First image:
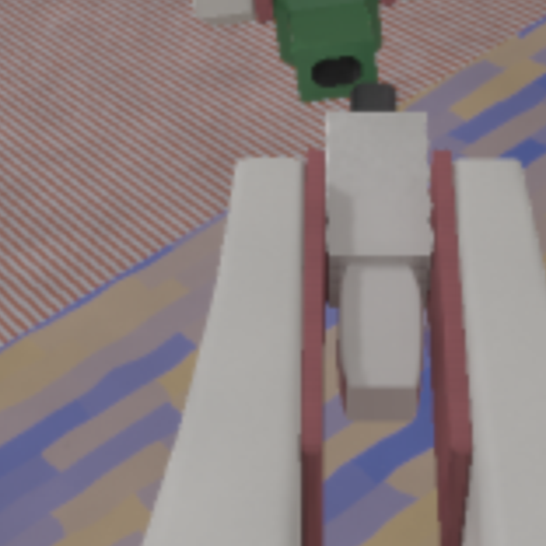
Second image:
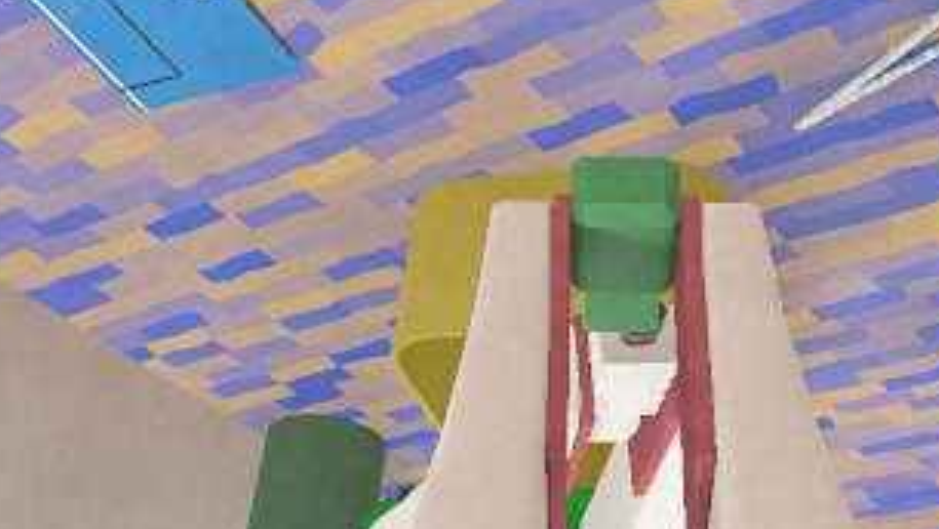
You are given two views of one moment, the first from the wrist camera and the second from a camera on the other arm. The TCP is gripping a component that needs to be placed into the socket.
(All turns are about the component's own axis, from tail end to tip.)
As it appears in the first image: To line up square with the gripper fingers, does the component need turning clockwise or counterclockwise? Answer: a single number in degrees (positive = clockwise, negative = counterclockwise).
0

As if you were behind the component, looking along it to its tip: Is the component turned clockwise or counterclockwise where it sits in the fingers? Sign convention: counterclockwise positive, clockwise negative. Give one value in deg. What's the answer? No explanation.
0

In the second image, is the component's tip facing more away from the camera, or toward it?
toward

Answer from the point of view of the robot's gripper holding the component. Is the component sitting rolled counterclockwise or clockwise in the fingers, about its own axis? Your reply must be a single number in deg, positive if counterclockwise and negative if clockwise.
0
